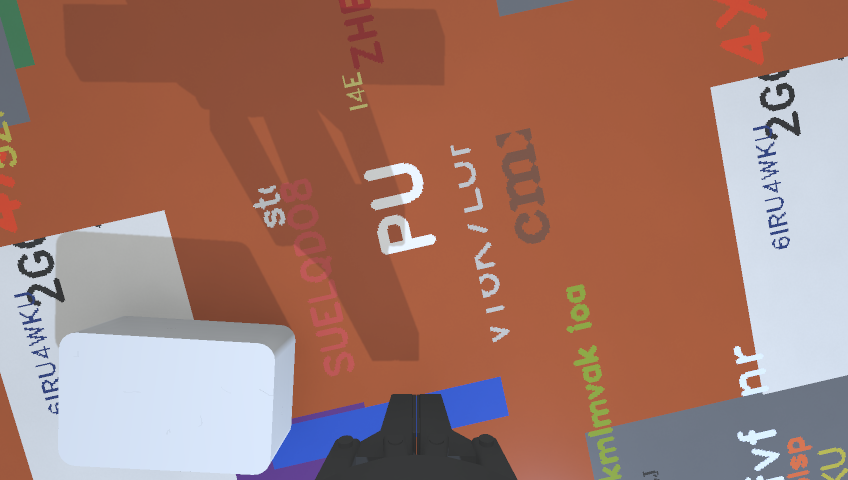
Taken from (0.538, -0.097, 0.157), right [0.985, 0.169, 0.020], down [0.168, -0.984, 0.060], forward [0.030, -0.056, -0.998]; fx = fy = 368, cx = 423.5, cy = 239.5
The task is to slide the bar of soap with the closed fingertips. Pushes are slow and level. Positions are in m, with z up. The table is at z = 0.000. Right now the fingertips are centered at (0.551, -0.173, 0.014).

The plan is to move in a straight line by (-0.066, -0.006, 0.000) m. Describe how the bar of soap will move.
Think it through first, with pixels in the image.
The push goes from (416, 408) to (249, 397).
In the image, it goes mostly left.
The center of mass is at (185, 390). Projected to the push's height, it's at (182, 393).
The push's line passes through the center of mass.
Pushing left, through the center of mass, slides it with almost no turn.
Answer: It slides along with almost no turn.
